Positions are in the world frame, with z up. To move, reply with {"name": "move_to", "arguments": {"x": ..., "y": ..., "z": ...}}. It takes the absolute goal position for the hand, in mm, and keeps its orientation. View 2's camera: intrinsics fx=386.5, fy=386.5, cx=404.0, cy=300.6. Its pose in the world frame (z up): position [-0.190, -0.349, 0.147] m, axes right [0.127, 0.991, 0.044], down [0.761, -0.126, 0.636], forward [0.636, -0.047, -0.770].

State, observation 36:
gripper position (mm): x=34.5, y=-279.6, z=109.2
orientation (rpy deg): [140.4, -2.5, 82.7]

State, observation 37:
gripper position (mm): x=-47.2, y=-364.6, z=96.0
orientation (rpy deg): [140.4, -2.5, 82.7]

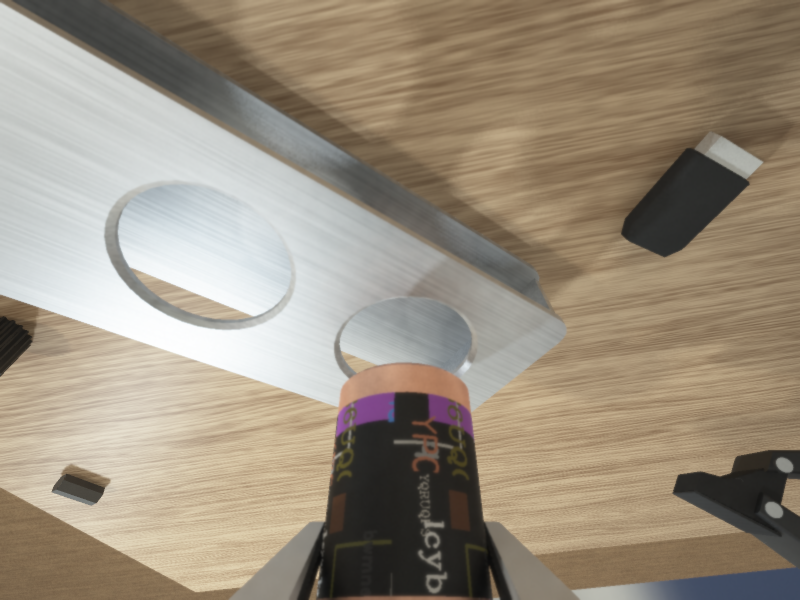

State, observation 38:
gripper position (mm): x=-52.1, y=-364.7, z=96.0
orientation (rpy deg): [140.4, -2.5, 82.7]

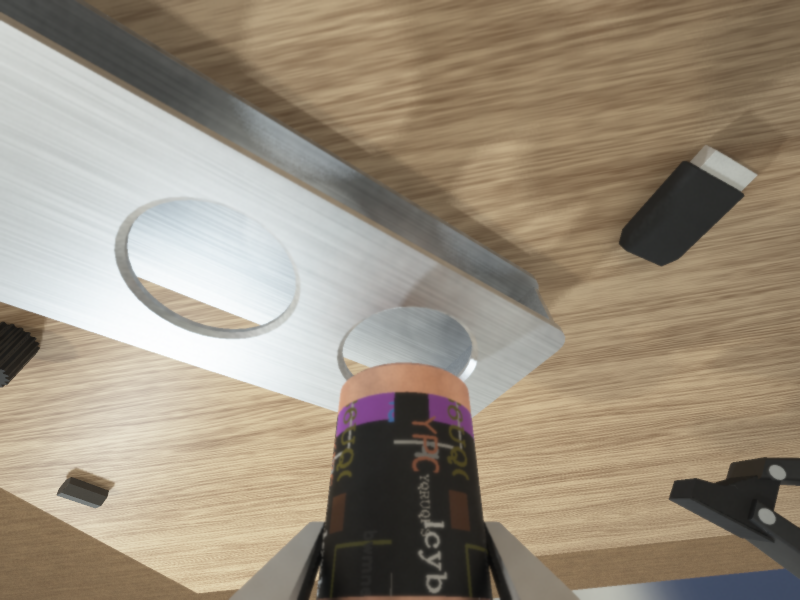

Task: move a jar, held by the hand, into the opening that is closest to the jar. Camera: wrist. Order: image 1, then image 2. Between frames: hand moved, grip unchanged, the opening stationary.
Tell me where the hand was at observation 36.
x=34.5, y=-279.6, z=109.2
